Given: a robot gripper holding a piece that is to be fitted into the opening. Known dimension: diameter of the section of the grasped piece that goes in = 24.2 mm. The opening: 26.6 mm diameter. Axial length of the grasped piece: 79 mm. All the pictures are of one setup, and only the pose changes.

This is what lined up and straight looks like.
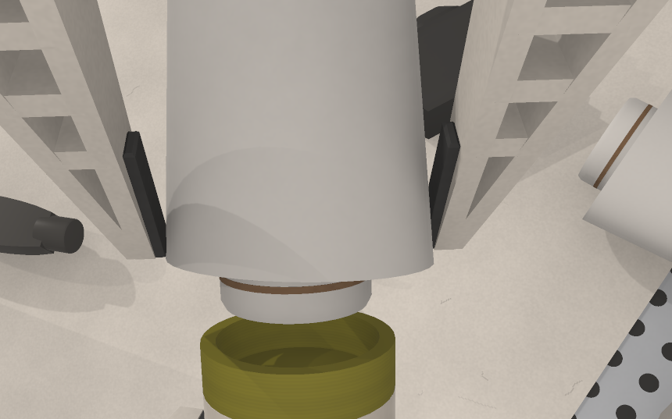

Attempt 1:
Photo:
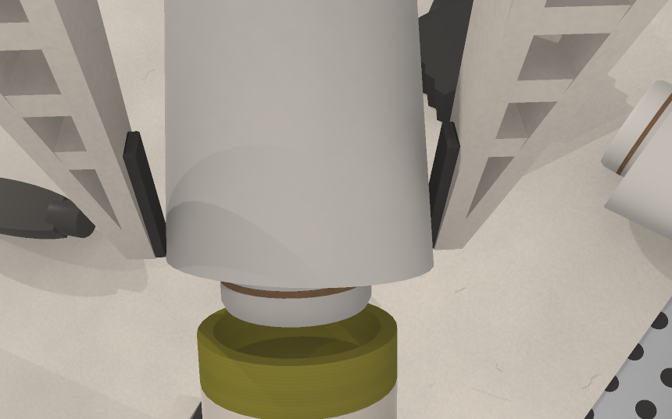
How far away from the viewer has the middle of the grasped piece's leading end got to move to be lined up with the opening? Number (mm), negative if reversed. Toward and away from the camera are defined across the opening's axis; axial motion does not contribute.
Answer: -2.8
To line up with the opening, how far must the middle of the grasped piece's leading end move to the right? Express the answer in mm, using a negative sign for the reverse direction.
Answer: -0.1
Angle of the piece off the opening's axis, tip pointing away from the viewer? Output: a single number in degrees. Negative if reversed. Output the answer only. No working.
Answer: 1.7
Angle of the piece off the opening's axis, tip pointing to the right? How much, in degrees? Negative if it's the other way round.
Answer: 0.1
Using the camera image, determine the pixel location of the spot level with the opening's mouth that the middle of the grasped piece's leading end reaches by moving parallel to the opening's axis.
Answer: [297, 319]
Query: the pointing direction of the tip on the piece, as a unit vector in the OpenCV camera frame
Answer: [0.03, 0.97, 0.24]
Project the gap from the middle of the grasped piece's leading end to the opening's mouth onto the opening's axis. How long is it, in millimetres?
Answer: 3.2 mm

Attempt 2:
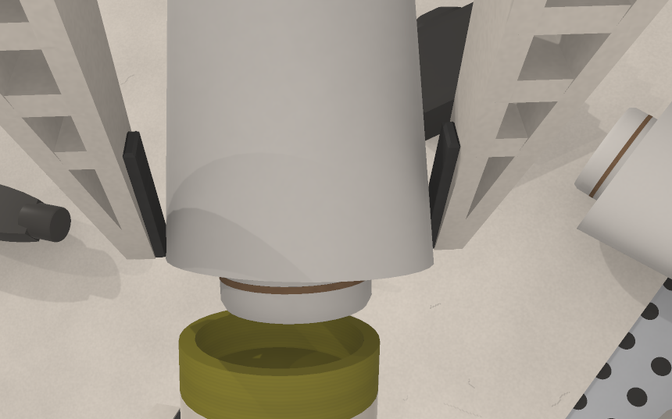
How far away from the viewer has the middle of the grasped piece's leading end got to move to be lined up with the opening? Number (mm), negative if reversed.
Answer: -2.9
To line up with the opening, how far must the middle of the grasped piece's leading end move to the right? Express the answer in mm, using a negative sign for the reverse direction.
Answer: -2.6
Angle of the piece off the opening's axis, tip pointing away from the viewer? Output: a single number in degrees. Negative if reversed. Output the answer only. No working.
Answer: -0.1
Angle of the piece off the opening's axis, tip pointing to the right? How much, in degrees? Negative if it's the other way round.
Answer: 2.4
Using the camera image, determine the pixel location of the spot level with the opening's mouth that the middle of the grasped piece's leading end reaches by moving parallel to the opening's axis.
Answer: [296, 329]
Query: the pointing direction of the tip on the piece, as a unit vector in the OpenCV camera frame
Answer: [0.03, 0.98, 0.19]
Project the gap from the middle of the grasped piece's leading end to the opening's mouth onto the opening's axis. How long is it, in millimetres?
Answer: 4.9 mm

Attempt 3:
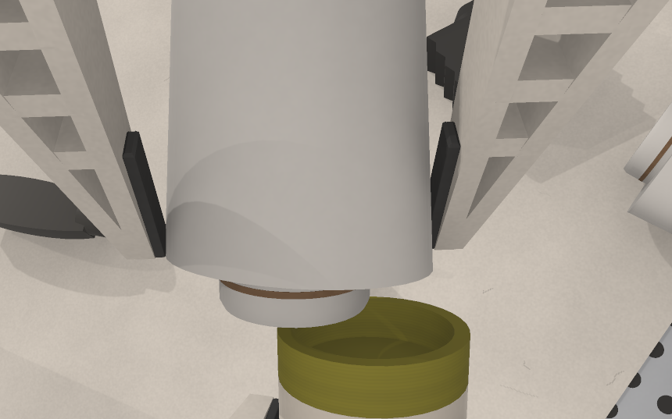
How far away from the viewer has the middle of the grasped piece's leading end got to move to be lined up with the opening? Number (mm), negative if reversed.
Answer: 1.8
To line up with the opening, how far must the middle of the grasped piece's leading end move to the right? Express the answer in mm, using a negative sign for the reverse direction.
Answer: 12.7
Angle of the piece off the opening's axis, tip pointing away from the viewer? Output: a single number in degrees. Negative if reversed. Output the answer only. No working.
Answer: 1.9
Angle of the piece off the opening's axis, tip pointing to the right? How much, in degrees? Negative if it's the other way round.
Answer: -1.1
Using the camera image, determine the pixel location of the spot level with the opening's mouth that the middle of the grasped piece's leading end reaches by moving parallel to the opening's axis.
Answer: [295, 330]
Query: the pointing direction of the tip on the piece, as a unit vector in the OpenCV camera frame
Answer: [0.00, 0.97, 0.25]
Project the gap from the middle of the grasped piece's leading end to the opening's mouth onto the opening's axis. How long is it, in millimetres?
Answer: 5.2 mm

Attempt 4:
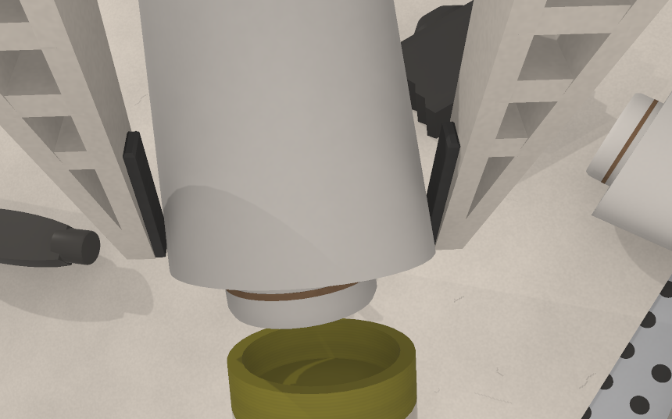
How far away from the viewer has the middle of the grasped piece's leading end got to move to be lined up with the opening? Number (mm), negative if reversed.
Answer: 2.0
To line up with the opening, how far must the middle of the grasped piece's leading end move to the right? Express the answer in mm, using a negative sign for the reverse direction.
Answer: 2.3
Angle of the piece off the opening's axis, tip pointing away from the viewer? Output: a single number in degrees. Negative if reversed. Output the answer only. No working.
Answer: 2.3
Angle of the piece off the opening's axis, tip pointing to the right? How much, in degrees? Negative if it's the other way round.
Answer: 3.7
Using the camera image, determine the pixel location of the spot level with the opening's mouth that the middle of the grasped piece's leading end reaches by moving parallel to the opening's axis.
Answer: [307, 356]
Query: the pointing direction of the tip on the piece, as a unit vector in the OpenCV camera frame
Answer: [0.13, 0.96, 0.25]
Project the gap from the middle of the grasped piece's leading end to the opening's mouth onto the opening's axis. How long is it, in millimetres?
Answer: 9.9 mm

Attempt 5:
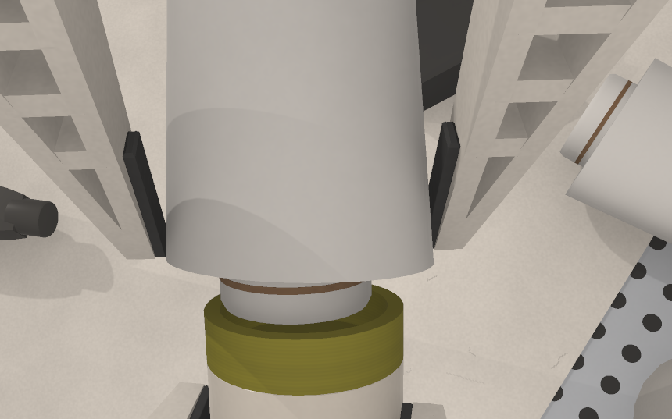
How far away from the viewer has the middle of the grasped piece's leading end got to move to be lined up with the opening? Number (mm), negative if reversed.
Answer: -1.5
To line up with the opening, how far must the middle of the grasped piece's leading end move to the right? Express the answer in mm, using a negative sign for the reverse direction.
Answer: 1.1
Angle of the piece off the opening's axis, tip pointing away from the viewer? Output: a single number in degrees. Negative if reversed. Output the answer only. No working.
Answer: 0.0
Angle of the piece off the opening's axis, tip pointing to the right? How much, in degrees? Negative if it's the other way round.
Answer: 0.0
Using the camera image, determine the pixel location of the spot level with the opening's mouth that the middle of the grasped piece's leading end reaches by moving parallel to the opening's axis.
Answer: [296, 301]
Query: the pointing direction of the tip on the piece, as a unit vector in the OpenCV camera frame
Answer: [0.03, 0.98, 0.20]
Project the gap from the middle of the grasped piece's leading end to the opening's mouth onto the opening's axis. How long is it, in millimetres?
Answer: 0.2 mm

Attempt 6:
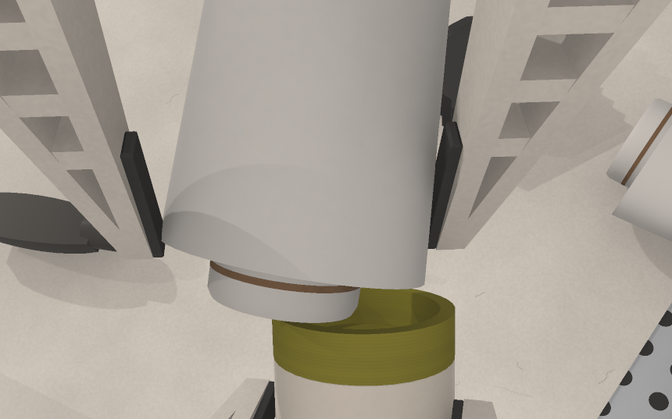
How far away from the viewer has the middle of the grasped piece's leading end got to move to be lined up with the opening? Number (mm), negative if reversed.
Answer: 8.6
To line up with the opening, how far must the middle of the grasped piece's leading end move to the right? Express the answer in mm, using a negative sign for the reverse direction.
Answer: 13.4
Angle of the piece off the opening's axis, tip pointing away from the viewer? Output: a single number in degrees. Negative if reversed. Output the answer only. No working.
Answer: -0.6
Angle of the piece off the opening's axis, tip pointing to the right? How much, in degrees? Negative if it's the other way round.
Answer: -9.8
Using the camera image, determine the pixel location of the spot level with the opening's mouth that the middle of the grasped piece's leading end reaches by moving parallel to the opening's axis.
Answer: [282, 322]
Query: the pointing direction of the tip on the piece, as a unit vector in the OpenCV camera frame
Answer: [-0.14, 0.98, 0.15]
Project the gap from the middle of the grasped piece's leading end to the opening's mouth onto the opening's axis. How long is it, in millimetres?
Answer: 3.6 mm

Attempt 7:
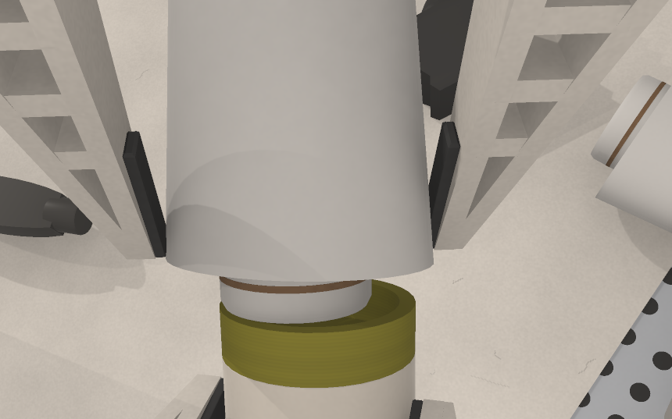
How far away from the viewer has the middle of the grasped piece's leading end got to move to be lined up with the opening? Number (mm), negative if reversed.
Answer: 0.7
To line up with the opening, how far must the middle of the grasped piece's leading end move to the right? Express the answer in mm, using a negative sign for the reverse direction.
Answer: 3.4
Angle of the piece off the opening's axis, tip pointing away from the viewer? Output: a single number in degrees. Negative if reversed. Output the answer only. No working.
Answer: -0.2
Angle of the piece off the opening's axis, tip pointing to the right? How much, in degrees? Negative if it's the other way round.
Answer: -0.1
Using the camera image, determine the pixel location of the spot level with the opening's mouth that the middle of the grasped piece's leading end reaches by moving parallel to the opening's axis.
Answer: [296, 301]
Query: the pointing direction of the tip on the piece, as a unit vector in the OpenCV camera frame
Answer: [0.03, 0.98, 0.19]
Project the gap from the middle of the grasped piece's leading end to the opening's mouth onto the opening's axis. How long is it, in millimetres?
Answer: 0.2 mm
